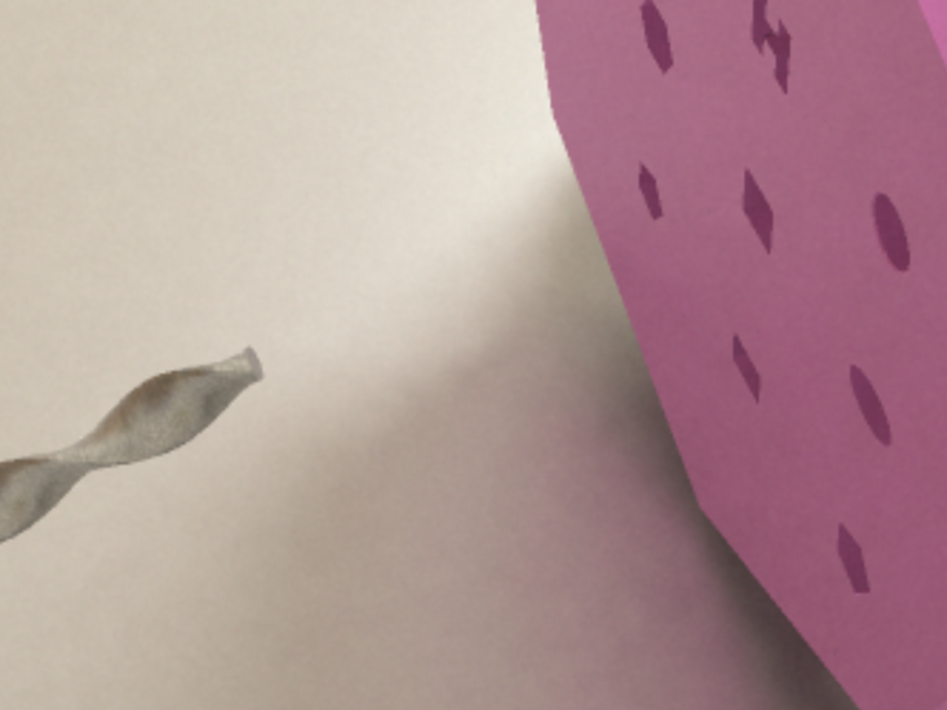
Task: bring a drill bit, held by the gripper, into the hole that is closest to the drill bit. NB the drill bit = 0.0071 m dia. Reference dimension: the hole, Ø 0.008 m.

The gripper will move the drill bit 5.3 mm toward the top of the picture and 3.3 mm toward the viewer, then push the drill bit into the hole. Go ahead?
Not yet. That move goes the wrong way. Tilt the drill bit's rear end 11.8° toward the top of the picture and 17.6° toward the viewer, pivoting on its leading end. Shift the drill bit 5.3 mm toward the bottom of the picture and 3.3 mm toward the viewer. Then slide it straight in.

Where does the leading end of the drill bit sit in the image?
(255, 363)

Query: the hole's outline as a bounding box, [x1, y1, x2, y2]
[872, 194, 908, 272]

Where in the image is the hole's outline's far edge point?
(877, 236)

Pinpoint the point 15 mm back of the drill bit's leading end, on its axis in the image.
(116, 438)

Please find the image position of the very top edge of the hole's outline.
(877, 194)

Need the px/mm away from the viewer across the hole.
3.5

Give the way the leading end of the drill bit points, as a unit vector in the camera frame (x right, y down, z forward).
[0.87, -0.48, -0.05]

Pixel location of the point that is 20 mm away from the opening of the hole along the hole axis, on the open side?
(700, 289)

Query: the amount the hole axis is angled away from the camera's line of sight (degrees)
70.5

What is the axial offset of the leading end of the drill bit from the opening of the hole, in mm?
62.9

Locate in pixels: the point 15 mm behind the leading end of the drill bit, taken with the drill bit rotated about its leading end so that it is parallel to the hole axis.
(102, 408)

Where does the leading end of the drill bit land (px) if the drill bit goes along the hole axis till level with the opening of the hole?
(862, 184)

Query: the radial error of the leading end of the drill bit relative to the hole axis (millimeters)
6.3
